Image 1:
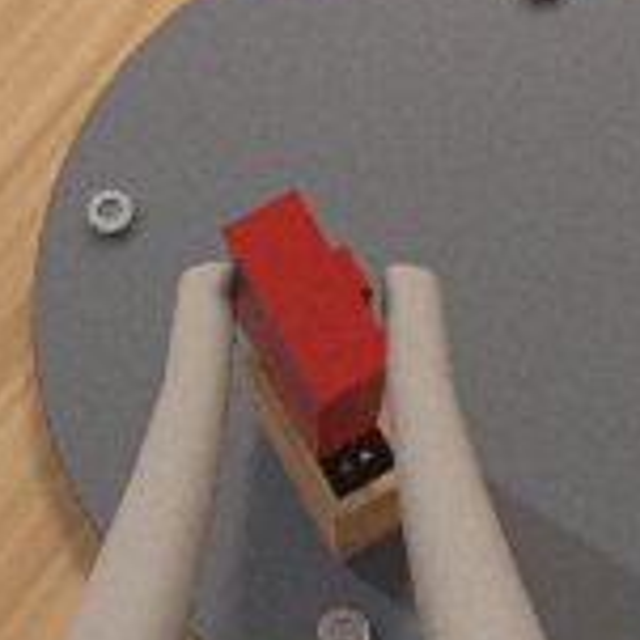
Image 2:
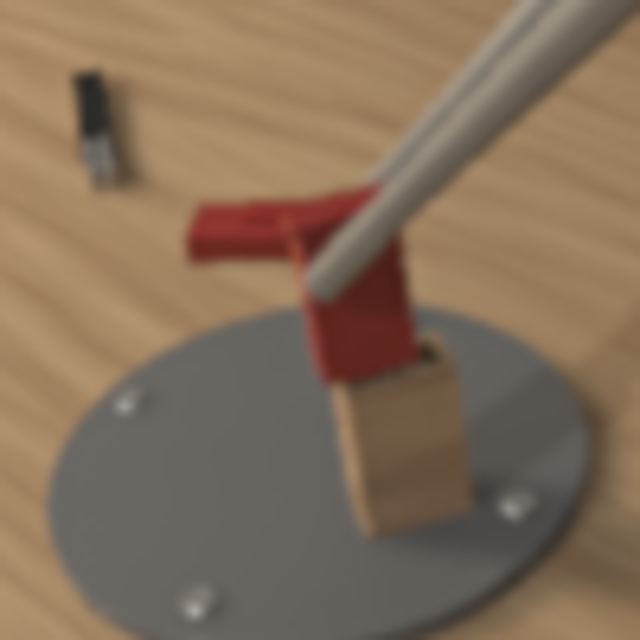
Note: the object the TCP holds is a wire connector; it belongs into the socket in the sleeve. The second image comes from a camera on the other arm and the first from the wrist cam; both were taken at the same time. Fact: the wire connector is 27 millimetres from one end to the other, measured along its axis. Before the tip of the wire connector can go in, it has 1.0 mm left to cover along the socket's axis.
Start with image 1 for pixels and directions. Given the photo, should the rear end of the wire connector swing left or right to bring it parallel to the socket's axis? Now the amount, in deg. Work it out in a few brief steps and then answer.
Leading end at x=307, y=374
20 mm back along its center line: x=307, y=317
If it were straight, that would be at x=299, y=320
The difference has a component of 8.2 px right
At about 11.92 px/mm, that's 8.2 / 11.92 = 0.7 mm
Its rear end leans asin(0.7 / 20) = 2° that way, so its leading end points left
=> Left, 2°
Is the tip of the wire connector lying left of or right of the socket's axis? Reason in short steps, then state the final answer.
Leading end at x=307, y=374, socket at x=329, y=411
Gap along the axis ≈ 1.0 mm
Pushed straight in, it lands at x=307, y=376
Its miss has a component of 21.7 px left
Scale that way ≈ 10.61 px/mm
Offset = 21.7 / 10.61 = 2.0 mm
=> Left
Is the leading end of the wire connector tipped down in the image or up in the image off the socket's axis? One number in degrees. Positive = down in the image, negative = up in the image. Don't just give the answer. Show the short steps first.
Leading end at x=307, y=374
20 mm back along its center line: x=307, y=317
If it were straight, that would be at x=299, y=320
The difference has a component of 3.2 px up in the image
At about 11.67 px/mm, that's 3.2 / 11.67 = 0.3 mm
Its rear end leans asin(0.3 / 20) = 1° that way, so its leading end points down in the image
=> 1
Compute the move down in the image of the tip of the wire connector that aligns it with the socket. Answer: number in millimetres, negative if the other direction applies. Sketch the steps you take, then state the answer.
Leading end at x=307, y=374, socket at x=329, y=411
Gap along the axis ≈ 1.0 mm
Pushed straight in, it lands at x=307, y=376
Its miss has a component of 35.0 px up in the image
Scale that way ≈ 10.55 px/mm
Offset = 35.0 / 10.55 = 3.3 mm
=> 3.3
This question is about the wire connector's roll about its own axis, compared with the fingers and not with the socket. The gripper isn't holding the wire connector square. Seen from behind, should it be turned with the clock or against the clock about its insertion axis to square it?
It should be turned with the clock.
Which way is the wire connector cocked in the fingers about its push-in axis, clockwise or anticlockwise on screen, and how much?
anticlockwise, 30°
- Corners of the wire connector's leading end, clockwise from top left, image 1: x=238, y=323, x=297, y=291, x=377, y=426, x=316, y=461
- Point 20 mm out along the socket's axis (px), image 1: x=324, y=362
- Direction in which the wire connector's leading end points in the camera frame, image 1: [-0.03, 0.40, 0.91]
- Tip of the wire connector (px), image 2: x=367, y=365
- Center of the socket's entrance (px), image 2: x=391, y=362
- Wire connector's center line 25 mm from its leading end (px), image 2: x=343, y=219
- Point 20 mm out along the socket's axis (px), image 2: x=375, y=250
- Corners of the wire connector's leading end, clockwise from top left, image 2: x=314, y=368, x=406, y=341, x=420, y=362, x=325, y=389
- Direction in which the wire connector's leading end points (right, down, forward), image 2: [0.15, 0.77, 0.62]
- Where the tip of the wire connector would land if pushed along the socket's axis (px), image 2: x=367, y=370
